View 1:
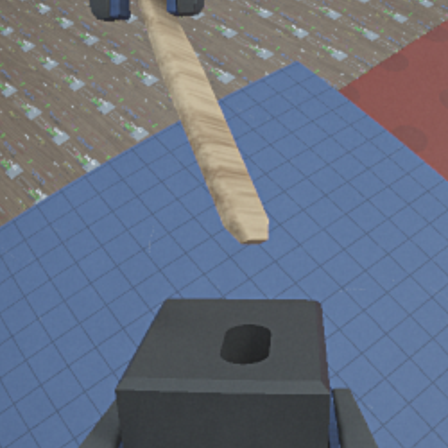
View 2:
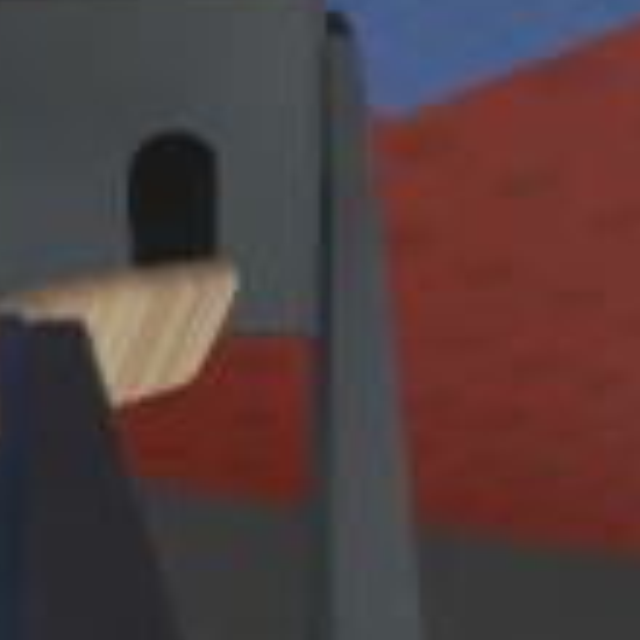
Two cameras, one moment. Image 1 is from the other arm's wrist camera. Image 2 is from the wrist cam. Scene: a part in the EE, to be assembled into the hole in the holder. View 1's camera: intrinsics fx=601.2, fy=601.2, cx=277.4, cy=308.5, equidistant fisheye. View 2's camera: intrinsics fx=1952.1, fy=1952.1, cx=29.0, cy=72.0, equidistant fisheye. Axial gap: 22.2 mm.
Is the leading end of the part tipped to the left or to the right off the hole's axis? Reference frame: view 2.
right
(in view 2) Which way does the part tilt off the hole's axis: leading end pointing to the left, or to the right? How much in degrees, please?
right, 19.6°
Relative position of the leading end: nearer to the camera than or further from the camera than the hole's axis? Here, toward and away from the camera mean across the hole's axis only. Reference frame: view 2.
further
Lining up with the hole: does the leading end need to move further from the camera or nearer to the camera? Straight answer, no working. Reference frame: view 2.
nearer
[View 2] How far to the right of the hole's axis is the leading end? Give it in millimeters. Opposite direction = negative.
1.9
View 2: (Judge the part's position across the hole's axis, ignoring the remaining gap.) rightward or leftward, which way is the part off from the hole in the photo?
rightward
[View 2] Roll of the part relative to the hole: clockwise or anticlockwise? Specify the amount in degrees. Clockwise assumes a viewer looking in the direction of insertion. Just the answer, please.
clockwise, 22.2°
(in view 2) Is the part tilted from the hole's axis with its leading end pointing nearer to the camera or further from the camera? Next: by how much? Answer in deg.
further, 29.3°
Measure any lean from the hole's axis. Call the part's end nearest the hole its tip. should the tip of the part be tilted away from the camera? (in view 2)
no
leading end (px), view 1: [254, 241]
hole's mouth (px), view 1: [246, 343]
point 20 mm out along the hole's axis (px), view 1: [244, 251]
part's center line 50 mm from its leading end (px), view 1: [169, 38]
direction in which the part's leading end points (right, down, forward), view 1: [0.38, 0.92, -0.09]
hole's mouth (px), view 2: [173, 210]
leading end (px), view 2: [209, 318]
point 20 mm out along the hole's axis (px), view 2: [187, 298]
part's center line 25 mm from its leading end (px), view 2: [120, 339]
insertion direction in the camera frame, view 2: [0.00, -0.39, 0.92]
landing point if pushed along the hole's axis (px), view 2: [192, 219]
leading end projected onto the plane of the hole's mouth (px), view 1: [256, 345]
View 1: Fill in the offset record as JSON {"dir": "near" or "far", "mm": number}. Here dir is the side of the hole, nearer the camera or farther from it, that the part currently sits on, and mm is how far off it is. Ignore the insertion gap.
{"dir": "near", "mm": 1.4}
